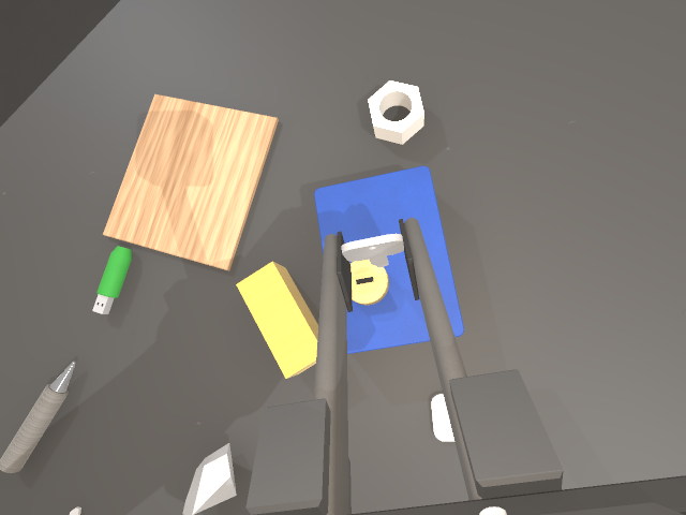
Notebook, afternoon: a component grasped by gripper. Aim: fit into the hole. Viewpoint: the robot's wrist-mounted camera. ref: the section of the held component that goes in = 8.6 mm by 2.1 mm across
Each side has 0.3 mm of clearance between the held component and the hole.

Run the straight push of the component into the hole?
Not yet. Move the component 8.7 mm to the left and 7.4 mm toward the bottom of the picture. Then push it straight in.
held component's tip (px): (380, 265)
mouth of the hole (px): (364, 280)
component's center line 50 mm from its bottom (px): (371, 243)
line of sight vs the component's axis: 11 deg
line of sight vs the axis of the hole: 9 deg
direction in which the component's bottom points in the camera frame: [0.16, 0.21, 0.96]
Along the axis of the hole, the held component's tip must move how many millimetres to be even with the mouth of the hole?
Hard to tell from nearly end-on: probably 0 to 9 mm. A side view would help.
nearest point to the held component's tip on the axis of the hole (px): (364, 279)
